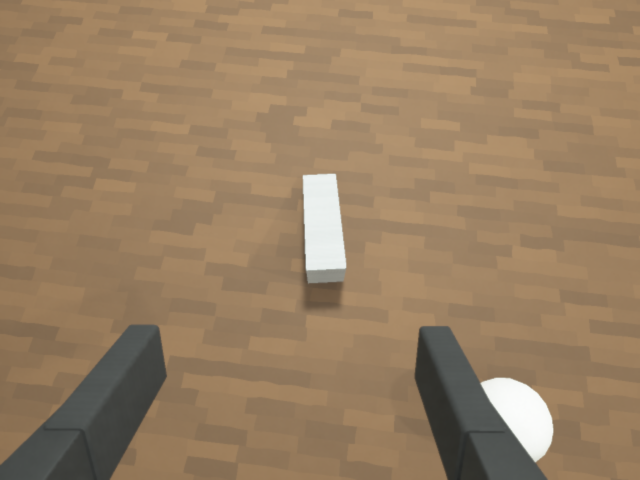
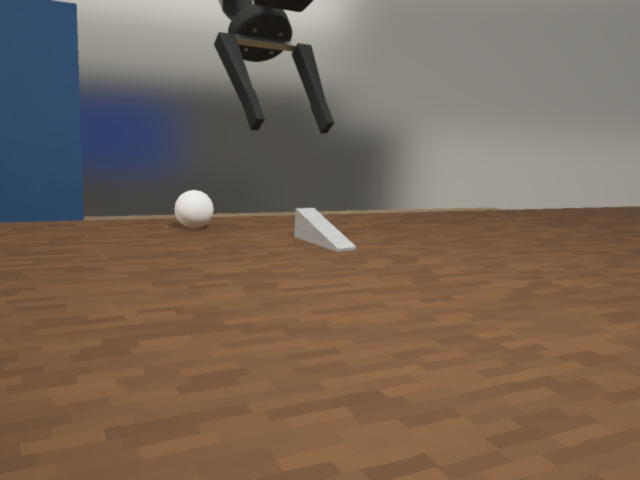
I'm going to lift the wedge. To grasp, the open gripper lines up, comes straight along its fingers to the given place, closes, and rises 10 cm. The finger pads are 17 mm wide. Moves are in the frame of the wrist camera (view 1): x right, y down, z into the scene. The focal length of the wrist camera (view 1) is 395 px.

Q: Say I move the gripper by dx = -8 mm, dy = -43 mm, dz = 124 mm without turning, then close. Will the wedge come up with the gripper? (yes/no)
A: yes

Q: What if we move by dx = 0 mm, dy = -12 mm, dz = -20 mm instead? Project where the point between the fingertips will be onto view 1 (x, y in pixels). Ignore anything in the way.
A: (284, 328)

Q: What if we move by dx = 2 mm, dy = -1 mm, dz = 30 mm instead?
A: (301, 329)

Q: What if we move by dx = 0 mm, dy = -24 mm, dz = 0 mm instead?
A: (289, 276)

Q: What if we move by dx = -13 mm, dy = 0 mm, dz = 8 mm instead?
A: (252, 345)

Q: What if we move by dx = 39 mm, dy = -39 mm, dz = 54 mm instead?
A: (385, 231)

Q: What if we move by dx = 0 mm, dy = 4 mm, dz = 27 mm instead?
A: (294, 342)

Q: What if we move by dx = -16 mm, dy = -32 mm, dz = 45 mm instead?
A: (260, 248)

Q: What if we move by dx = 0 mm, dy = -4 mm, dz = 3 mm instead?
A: (290, 337)
